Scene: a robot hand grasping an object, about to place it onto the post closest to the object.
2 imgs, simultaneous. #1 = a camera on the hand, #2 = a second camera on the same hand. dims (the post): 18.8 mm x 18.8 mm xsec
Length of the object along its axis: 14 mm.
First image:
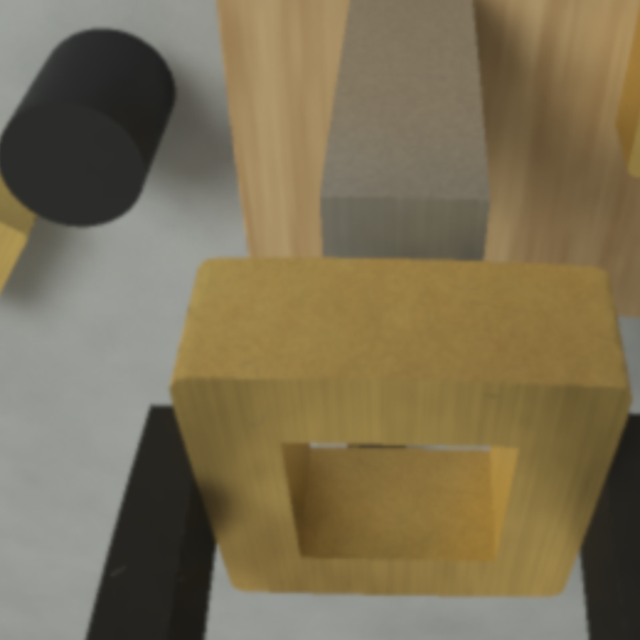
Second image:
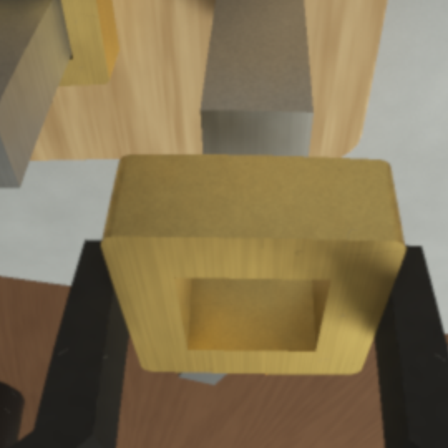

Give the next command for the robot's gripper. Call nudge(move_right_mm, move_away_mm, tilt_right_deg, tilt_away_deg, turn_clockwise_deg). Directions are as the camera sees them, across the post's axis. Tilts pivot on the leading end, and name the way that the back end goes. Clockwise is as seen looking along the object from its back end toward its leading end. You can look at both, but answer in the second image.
nudge(0.1, 0.1, 0, 0, 0)
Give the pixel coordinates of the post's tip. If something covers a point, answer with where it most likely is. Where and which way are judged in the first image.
(403, 260)
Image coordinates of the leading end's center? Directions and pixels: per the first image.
(401, 390)
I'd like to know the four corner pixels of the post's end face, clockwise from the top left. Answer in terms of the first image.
(319, 196), (490, 200), (477, 317), (326, 314)
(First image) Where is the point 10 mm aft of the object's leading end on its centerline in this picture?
(399, 471)
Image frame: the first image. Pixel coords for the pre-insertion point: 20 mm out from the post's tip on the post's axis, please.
(400, 392)
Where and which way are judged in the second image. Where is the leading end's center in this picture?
(253, 239)
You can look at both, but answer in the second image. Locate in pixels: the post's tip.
(255, 151)
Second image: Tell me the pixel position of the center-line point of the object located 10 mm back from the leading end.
(252, 294)
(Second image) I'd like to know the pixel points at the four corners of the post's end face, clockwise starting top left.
(200, 110), (313, 112), (304, 188), (205, 186)
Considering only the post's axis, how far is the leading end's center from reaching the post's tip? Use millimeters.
19.7 mm
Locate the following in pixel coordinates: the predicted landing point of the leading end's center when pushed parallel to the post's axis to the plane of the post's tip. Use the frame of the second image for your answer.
(255, 151)
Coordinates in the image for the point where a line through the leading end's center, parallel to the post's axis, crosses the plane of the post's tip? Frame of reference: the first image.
(404, 260)
